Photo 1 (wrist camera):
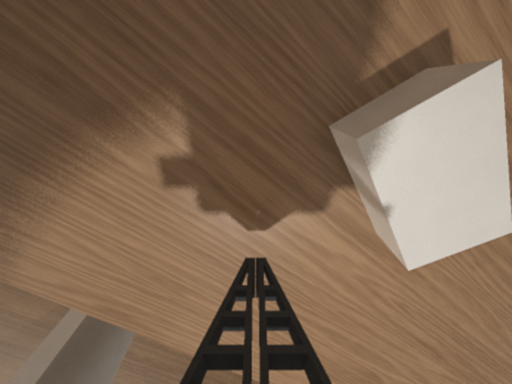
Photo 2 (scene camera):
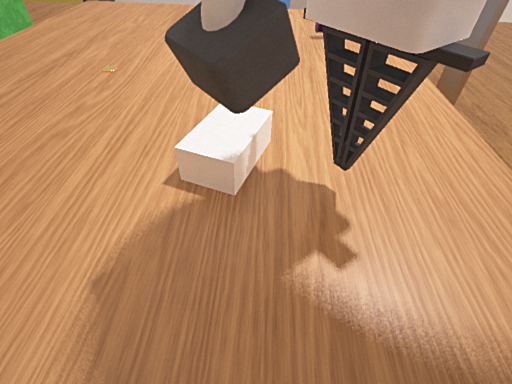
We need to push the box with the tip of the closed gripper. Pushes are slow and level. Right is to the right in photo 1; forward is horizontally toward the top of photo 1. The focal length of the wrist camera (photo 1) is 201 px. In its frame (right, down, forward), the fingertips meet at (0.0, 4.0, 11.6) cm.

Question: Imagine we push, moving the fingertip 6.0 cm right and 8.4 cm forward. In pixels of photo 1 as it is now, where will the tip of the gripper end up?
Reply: (409, 100)

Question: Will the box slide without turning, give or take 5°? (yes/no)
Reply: no

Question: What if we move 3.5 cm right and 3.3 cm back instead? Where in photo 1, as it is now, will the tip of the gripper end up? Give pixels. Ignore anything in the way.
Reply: (310, 298)

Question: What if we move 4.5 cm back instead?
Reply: (255, 310)
